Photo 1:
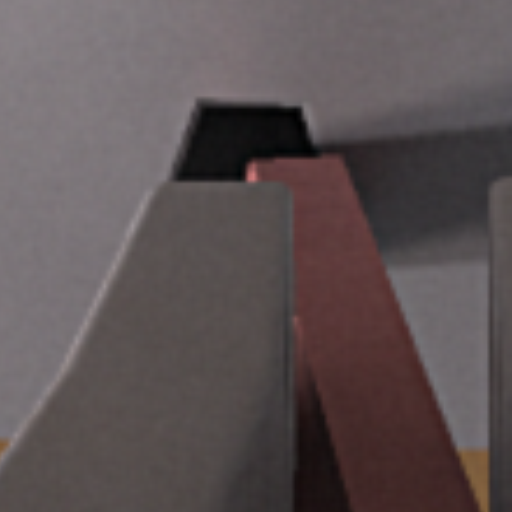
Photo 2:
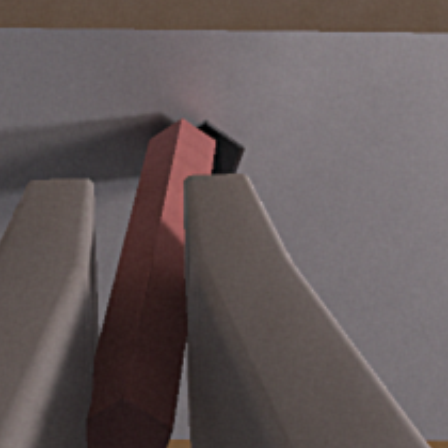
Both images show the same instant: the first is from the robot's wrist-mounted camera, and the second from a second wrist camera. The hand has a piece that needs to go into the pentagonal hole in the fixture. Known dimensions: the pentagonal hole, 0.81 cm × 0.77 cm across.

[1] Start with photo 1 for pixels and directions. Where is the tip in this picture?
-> (297, 217)

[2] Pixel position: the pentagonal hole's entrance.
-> (250, 171)

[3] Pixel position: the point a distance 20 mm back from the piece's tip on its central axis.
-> (337, 344)

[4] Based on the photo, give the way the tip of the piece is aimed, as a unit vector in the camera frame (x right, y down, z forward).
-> [-0.15, -0.10, 0.98]

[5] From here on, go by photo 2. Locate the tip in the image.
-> (183, 149)

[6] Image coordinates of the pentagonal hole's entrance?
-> (204, 160)

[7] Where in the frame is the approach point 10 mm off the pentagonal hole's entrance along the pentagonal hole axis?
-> (208, 193)

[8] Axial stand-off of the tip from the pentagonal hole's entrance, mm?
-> 2 mm

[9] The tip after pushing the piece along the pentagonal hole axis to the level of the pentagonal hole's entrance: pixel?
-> (182, 144)

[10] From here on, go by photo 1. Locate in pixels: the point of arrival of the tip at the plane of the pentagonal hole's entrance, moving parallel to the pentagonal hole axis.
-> (297, 205)

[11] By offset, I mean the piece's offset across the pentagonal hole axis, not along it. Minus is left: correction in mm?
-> -3 mm

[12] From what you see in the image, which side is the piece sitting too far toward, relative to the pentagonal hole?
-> The right

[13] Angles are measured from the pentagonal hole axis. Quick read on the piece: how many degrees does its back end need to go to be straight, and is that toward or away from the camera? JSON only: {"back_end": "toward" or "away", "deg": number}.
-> {"back_end": "away", "deg": 6}

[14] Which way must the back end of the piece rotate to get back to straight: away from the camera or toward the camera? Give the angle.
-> Away from the camera, 6°

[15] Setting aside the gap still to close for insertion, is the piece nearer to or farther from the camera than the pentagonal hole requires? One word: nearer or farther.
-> farther

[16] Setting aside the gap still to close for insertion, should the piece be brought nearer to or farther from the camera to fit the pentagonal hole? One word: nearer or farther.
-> nearer

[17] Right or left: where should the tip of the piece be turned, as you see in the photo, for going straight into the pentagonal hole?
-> right

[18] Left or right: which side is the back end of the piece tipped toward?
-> Right

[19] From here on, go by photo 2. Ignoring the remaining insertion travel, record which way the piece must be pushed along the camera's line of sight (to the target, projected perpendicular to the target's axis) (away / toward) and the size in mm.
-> Away, 2 mm

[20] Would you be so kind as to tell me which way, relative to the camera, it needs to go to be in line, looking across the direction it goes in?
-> Away from the camera
